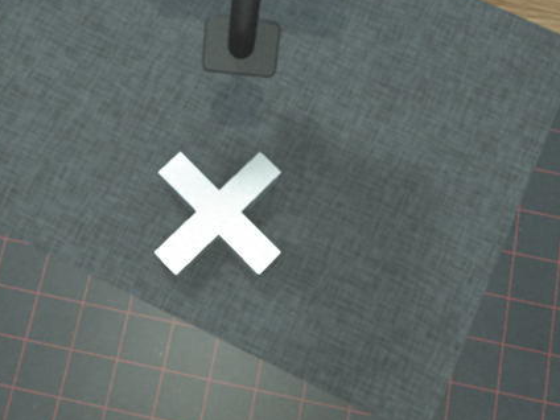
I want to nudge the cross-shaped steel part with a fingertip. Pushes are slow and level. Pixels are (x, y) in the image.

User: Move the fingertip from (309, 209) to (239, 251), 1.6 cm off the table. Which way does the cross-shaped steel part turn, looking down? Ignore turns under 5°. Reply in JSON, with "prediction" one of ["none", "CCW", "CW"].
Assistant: {"prediction": "CW"}
